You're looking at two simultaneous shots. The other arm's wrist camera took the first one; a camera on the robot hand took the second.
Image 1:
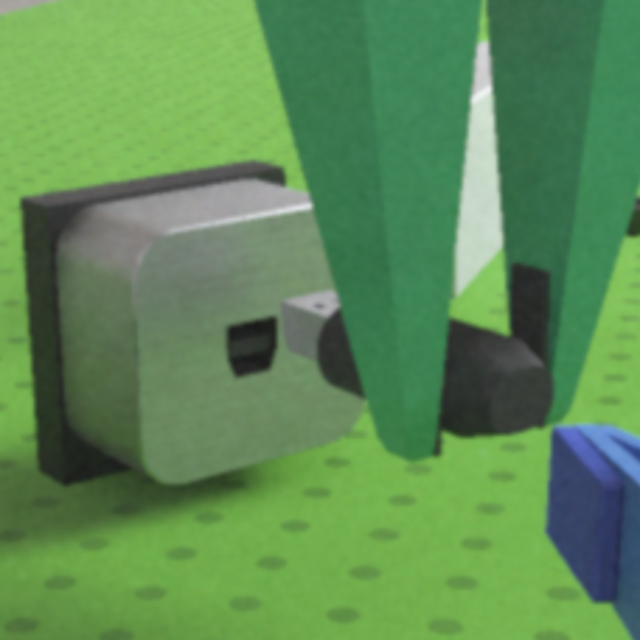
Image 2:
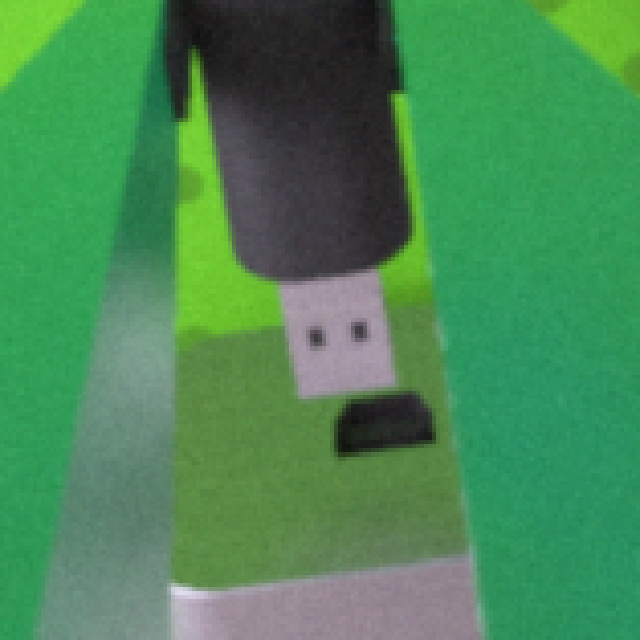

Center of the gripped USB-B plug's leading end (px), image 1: (304, 321)
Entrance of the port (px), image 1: (252, 347)
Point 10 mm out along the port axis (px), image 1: (295, 364)
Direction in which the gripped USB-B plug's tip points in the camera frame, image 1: [-0.52, -0.24, 0.82]
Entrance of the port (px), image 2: (383, 422)
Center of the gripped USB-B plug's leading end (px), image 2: (346, 368)
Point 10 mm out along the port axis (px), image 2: (365, 324)
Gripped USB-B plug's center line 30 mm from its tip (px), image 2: (289, 43)
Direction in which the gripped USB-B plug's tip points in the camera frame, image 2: [0.16, 0.94, 0.31]
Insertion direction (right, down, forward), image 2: [0.17, 0.93, 0.31]
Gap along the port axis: 9.8 mm
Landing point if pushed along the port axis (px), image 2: (365, 467)
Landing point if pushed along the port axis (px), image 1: (262, 306)
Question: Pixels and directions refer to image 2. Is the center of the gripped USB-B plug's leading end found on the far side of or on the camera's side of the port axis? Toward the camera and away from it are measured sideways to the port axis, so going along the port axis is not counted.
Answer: Camera's side
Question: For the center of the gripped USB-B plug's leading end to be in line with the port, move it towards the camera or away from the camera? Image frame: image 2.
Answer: Away
